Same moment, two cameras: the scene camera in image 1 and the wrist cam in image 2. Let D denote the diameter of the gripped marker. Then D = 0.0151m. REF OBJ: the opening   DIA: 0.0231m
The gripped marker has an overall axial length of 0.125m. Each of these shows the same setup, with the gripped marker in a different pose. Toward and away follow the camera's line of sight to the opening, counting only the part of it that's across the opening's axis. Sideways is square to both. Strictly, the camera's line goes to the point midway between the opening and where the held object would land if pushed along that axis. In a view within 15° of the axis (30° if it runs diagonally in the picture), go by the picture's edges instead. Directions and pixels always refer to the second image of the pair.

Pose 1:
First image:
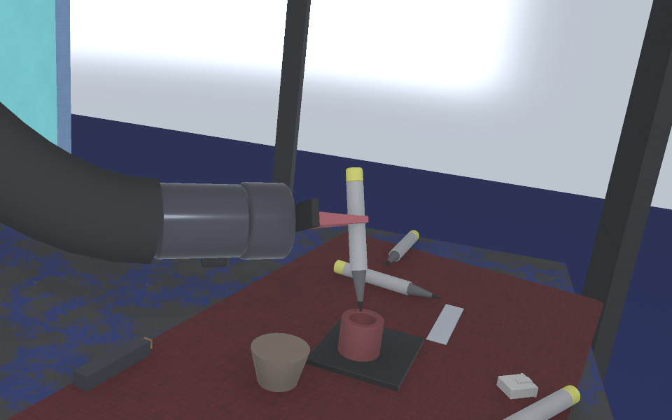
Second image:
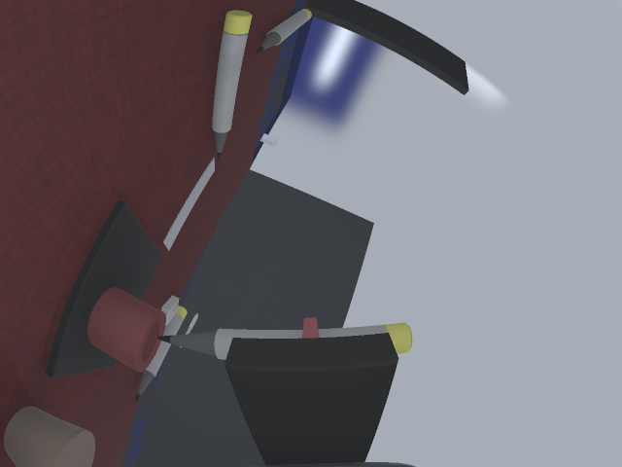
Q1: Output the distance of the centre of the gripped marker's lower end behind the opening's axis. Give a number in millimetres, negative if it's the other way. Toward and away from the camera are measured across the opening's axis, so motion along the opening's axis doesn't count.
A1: -4.6
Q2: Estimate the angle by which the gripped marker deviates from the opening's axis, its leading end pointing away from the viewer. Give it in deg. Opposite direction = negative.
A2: 19
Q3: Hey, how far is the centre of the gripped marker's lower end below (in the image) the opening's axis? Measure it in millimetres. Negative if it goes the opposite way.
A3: -3.8
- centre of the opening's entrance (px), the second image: (152, 342)
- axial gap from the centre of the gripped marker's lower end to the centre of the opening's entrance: 3.1 mm

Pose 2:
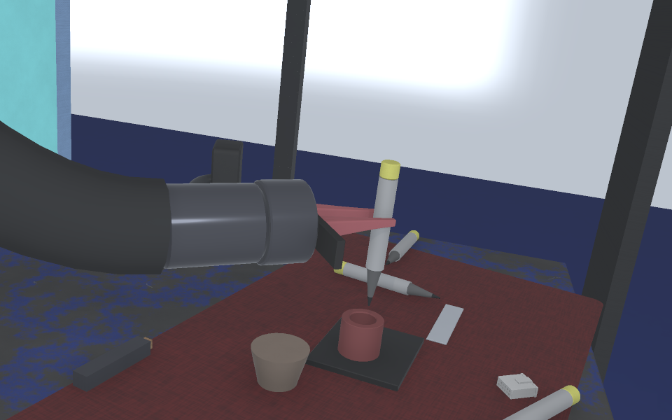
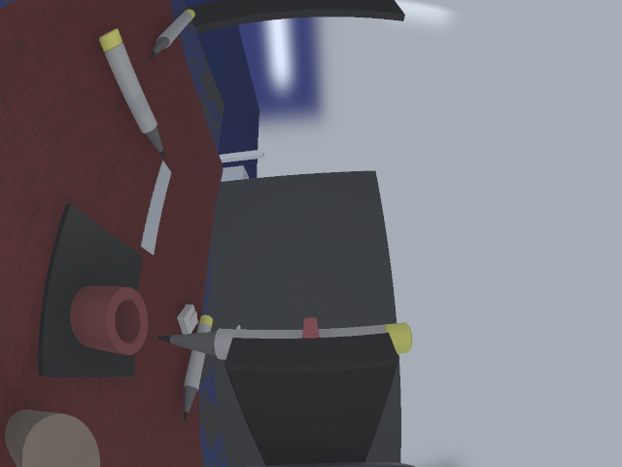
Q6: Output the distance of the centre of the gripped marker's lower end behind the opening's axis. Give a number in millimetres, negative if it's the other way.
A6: 4.9
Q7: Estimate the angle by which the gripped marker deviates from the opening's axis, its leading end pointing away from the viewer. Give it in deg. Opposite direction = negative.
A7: -1
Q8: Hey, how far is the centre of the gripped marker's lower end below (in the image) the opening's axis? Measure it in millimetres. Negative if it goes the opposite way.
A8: 7.3
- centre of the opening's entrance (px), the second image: (129, 321)
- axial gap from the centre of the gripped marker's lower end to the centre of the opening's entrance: 16.2 mm

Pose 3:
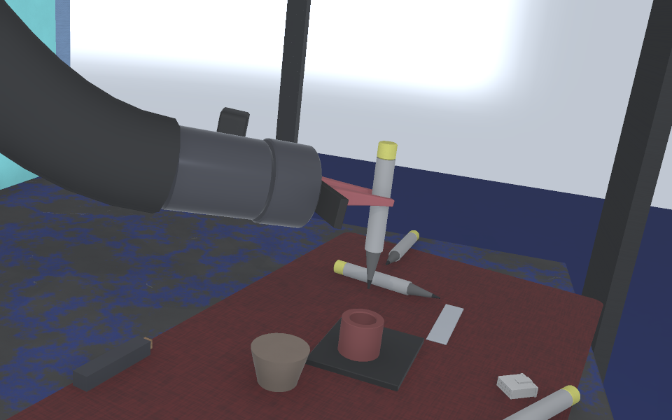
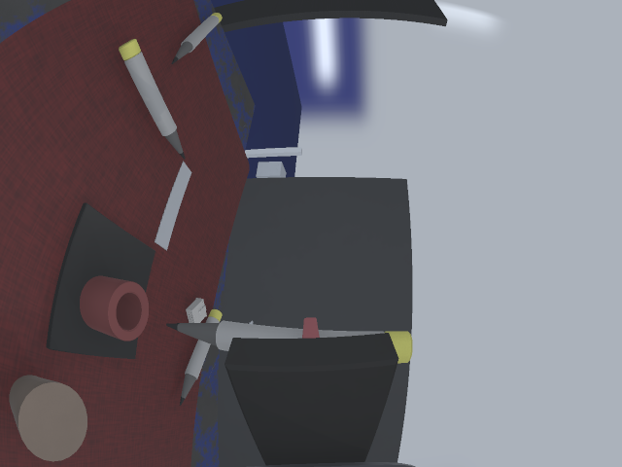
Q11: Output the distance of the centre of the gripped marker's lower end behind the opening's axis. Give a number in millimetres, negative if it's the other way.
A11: 1.8
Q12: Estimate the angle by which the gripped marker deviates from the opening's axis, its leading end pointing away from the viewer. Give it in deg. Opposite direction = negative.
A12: 0
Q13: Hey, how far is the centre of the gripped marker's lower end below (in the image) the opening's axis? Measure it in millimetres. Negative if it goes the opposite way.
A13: 2.1
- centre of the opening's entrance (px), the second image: (130, 311)
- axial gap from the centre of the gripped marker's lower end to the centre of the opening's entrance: 28.8 mm

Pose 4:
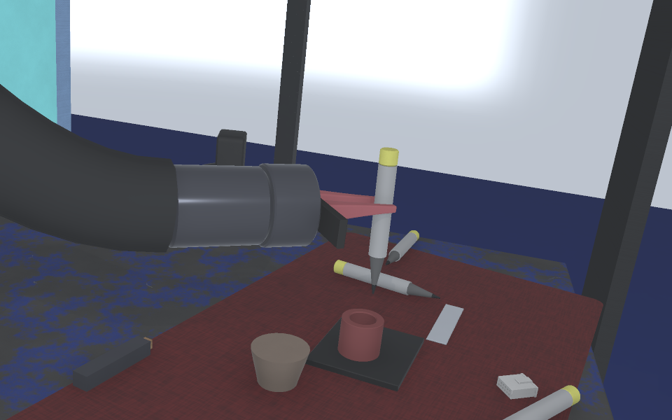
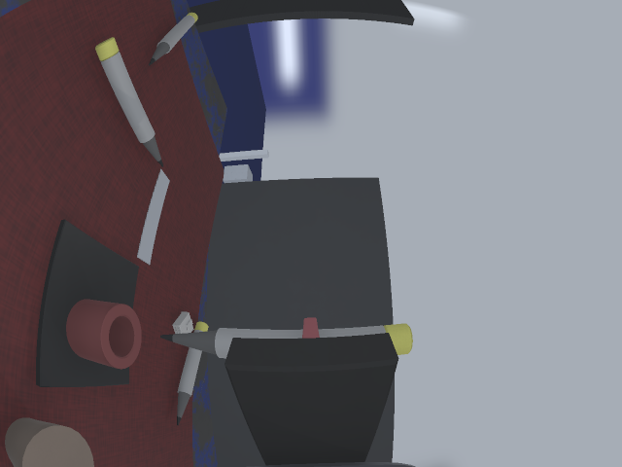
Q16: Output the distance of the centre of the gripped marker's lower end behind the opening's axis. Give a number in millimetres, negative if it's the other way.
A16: 4.8
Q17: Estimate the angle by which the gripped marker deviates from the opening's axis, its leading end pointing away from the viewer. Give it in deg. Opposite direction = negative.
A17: 1
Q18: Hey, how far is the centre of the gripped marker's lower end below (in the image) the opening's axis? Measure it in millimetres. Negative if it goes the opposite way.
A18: -3.6
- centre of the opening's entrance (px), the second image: (123, 336)
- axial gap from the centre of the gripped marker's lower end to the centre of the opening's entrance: 23.0 mm

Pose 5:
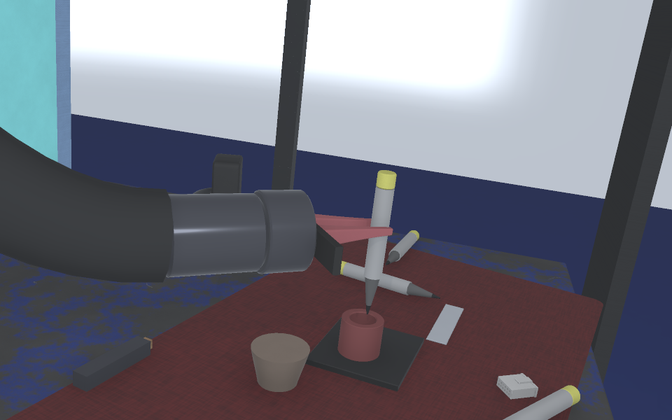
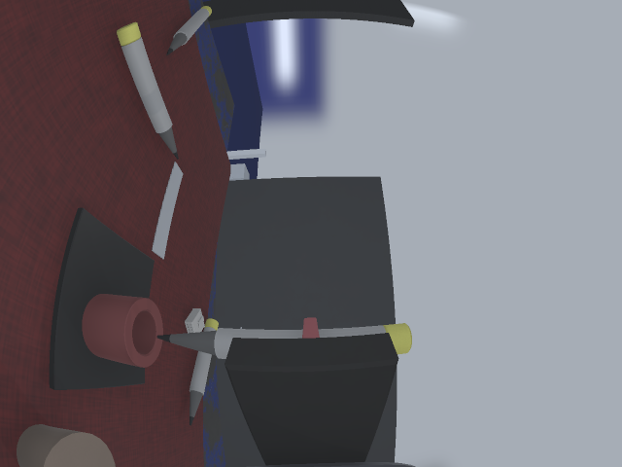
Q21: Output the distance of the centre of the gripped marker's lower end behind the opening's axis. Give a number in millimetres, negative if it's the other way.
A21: 3.5
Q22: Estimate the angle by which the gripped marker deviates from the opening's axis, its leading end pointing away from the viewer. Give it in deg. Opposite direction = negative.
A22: 0
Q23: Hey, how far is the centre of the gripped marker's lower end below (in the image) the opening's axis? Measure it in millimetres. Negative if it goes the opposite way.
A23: 1.1
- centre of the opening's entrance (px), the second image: (146, 332)
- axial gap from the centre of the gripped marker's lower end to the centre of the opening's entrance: 5.2 mm

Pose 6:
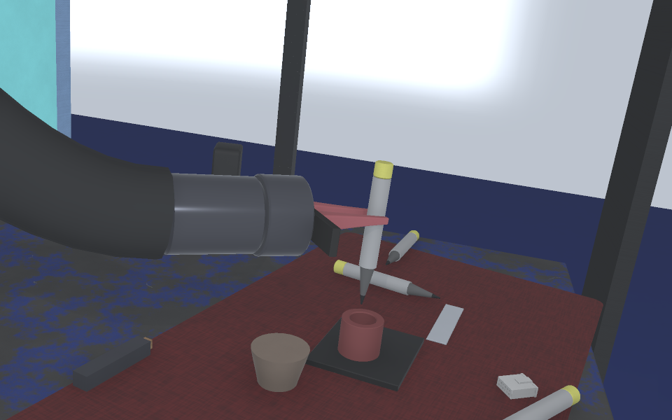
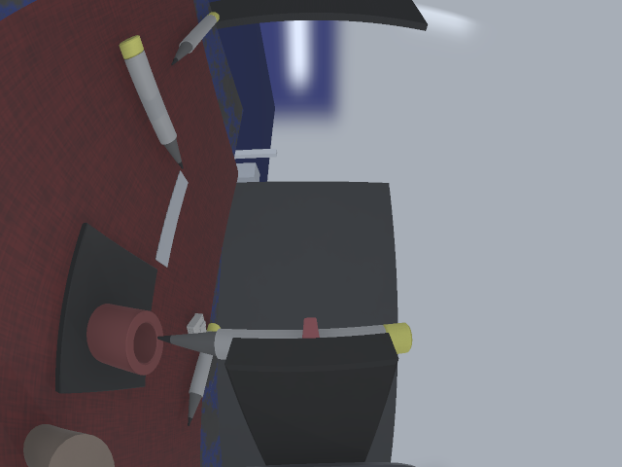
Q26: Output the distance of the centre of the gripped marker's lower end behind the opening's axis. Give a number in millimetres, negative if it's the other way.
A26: -4.6
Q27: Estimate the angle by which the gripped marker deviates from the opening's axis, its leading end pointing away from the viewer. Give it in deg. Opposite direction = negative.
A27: -1
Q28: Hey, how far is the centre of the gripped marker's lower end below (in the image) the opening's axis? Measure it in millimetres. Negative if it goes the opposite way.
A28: -4.2
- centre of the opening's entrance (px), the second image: (146, 343)
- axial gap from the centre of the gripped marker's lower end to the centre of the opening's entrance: 10.2 mm
